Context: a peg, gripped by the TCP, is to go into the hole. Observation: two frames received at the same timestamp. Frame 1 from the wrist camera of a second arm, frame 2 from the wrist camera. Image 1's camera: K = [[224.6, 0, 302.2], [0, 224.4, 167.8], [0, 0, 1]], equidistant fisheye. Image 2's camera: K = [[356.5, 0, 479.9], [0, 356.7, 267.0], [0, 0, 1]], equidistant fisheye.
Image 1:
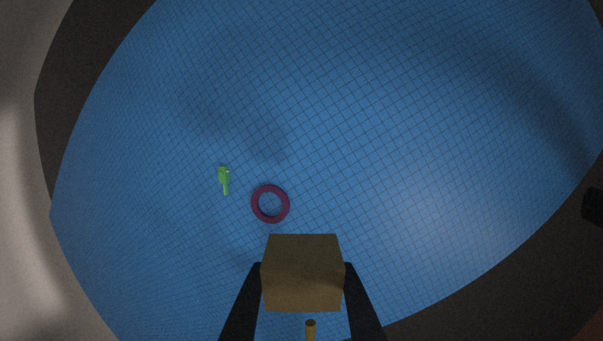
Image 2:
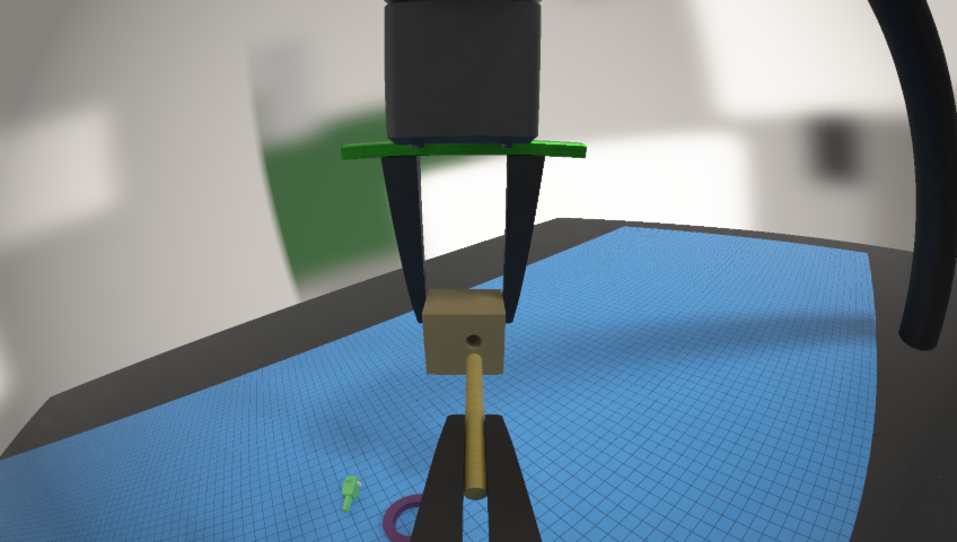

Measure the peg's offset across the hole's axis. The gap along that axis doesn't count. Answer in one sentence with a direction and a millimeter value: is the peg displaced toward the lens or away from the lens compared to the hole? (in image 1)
It is displaced 4 mm toward the lens.
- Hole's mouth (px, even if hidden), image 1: [310, 293]
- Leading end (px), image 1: [310, 322]
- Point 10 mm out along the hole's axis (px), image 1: [310, 305]
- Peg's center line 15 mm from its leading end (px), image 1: [310, 336]
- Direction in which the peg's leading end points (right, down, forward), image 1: [0.00, -0.98, -0.21]
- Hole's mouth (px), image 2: [473, 341]
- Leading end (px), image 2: [474, 359]
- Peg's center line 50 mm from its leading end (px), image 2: [475, 453]
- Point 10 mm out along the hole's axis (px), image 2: [473, 353]
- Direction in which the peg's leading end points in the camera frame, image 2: [-0.02, -0.33, 0.94]
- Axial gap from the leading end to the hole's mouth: 21 mm
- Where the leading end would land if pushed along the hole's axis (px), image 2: [474, 333]
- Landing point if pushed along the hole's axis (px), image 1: [311, 299]
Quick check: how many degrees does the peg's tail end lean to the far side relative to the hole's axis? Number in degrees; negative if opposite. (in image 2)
0
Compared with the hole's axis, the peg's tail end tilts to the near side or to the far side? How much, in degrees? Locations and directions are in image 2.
0°
